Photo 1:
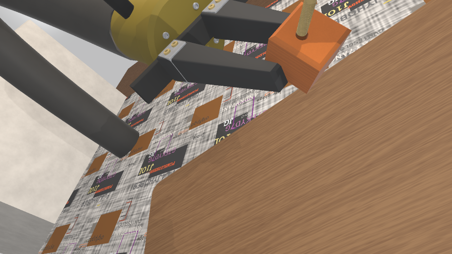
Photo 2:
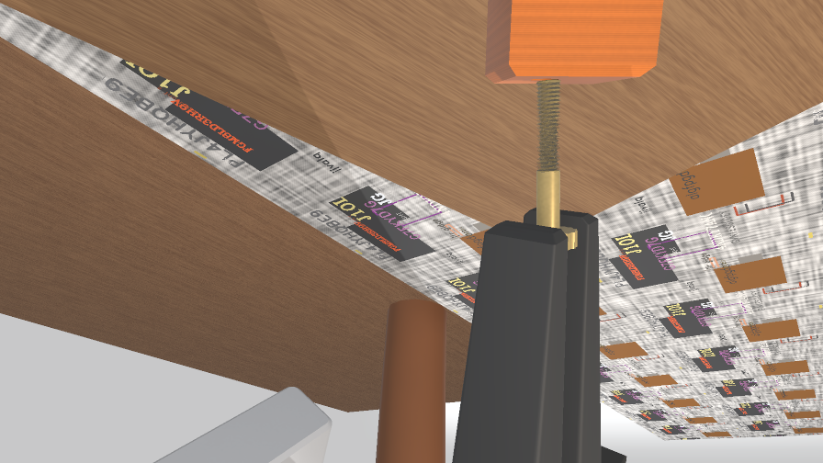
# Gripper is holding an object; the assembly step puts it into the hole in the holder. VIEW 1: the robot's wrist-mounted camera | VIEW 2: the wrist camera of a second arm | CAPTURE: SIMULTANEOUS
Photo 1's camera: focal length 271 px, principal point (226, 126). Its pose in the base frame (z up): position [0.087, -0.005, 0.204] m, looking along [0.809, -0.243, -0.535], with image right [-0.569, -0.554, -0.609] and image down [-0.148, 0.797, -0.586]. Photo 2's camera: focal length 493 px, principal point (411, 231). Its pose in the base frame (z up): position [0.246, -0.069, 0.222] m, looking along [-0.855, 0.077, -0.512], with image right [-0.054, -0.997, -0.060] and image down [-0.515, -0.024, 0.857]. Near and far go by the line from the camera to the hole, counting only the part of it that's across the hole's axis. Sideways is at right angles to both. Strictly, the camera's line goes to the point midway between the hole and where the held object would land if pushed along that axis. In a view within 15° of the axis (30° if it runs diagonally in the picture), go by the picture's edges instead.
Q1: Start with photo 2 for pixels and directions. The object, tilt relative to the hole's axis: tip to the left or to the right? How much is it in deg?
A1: 3.7° left
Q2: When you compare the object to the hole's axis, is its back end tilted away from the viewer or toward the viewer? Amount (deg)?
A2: 3.3° toward
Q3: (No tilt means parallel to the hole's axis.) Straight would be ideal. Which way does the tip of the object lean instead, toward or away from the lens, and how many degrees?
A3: Away from the lens, 3.3°
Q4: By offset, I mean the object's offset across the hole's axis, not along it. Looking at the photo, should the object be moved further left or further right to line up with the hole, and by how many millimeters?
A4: Further left, 0.9 mm
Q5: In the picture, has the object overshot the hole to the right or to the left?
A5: It has overshot to the right.
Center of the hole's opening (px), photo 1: (301, 34)
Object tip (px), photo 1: (301, 32)
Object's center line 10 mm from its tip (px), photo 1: (306, 15)
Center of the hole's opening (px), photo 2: (544, 79)
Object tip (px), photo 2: (548, 81)
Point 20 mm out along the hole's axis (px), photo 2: (538, 176)
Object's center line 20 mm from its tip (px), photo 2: (548, 179)
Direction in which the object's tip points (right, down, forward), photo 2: [-0.04, -0.99, -0.16]
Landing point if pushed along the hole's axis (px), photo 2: (548, 79)
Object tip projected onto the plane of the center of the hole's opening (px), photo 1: (301, 32)
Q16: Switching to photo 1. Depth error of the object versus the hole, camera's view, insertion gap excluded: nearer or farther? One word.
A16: farther
